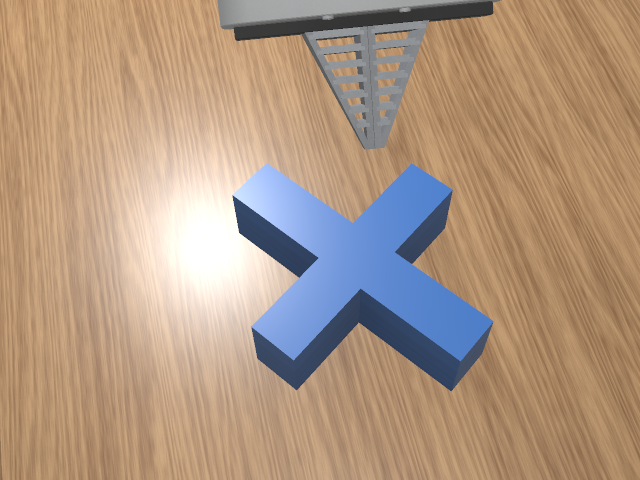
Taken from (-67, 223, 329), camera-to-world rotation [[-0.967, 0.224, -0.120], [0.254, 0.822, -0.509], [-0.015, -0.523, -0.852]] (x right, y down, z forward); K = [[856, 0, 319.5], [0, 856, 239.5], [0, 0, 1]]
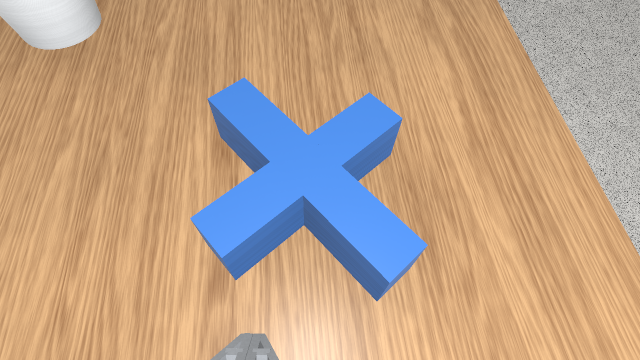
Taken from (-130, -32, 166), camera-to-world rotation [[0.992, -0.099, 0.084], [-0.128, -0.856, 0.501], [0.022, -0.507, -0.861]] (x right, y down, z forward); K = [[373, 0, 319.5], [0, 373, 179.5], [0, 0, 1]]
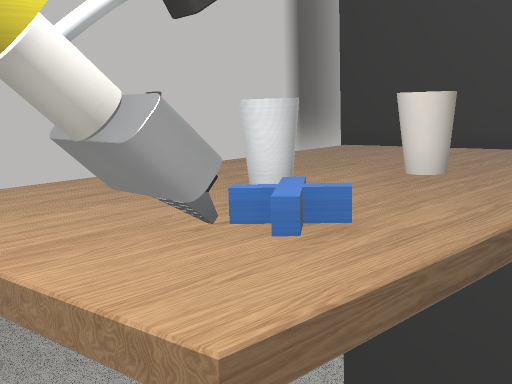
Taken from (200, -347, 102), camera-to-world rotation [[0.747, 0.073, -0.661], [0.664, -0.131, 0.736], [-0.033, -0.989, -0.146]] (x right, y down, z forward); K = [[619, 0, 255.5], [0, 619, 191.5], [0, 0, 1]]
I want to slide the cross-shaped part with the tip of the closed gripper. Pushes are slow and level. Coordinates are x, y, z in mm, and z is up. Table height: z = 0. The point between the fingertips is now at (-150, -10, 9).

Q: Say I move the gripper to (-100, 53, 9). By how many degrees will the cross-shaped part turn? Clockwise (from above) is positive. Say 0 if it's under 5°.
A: -28
